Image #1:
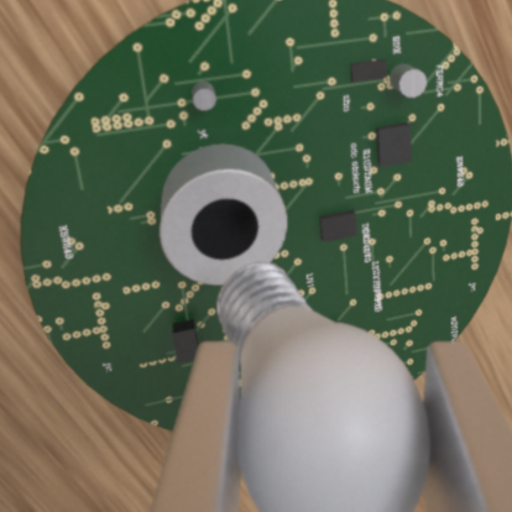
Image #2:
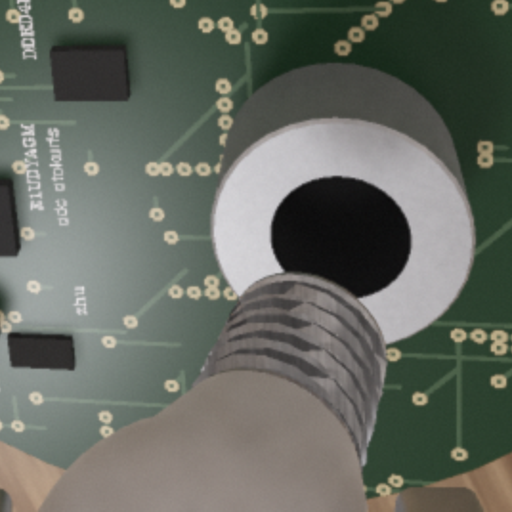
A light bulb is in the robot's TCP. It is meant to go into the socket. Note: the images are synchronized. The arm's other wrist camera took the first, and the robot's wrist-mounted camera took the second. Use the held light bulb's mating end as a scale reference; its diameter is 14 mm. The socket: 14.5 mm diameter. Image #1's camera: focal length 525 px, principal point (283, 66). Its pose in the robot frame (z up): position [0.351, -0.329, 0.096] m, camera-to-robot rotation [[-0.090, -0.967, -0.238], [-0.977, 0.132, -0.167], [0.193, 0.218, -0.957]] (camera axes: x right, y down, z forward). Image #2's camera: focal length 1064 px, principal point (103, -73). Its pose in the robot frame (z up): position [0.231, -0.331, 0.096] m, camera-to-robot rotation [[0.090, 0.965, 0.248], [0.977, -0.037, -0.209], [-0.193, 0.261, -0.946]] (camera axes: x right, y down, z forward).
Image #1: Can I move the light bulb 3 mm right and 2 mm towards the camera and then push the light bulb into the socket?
No. That move goes the wrong way. Swing the light bulb's rear end 12° left, pivoting on its leading end. Move the light bulb 3 mm left and 2 mm towards the camera. Then slide it straight in.
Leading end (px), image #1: (252, 296)
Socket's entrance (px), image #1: (225, 229)
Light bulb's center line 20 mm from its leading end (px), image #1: (300, 375)
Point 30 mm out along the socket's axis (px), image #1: (241, 327)
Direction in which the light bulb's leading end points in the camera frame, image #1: [-0.40, -0.18, 0.90]
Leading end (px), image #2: (308, 338)
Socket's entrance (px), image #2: (339, 238)
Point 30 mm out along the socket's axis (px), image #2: (346, 446)
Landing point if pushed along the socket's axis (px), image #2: (310, 218)
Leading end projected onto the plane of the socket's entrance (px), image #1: (239, 236)
